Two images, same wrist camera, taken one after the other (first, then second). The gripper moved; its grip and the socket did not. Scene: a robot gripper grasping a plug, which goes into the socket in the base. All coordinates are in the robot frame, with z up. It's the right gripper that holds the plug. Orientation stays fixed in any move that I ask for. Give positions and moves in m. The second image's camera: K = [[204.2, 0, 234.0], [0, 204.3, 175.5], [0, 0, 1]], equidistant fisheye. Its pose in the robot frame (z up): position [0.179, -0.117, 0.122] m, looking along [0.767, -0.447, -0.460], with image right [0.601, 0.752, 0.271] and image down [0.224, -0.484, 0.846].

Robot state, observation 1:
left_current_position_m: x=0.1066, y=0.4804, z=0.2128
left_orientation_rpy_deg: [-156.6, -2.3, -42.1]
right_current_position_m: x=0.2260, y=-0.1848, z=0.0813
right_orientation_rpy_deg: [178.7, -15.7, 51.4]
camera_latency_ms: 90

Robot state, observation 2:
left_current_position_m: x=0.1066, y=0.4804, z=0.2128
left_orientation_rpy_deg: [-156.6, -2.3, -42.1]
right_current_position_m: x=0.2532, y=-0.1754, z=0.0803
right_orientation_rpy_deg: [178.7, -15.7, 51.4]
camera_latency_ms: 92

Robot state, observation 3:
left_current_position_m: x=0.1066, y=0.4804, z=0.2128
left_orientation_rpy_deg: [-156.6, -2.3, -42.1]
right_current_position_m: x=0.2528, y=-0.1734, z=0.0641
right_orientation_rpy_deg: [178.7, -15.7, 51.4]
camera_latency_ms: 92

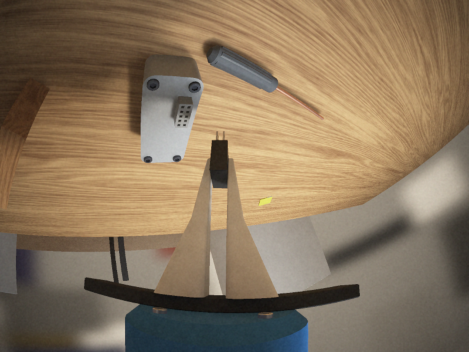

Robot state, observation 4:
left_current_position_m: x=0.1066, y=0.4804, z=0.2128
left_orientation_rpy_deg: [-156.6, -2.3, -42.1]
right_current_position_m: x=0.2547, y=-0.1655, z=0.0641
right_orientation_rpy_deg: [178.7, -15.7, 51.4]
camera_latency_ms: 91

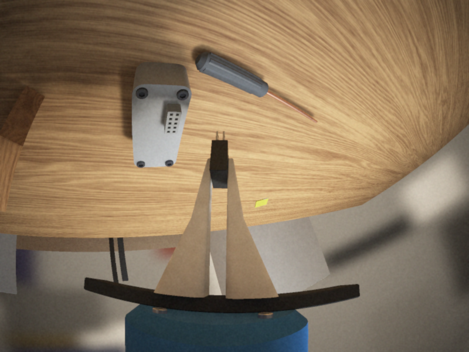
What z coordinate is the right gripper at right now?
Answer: 0.0641
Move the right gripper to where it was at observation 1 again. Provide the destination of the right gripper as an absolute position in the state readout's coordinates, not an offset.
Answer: x=0.2260, y=-0.1848, z=0.0813
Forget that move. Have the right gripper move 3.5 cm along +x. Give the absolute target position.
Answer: x=0.2897, y=-0.1655, z=0.0641
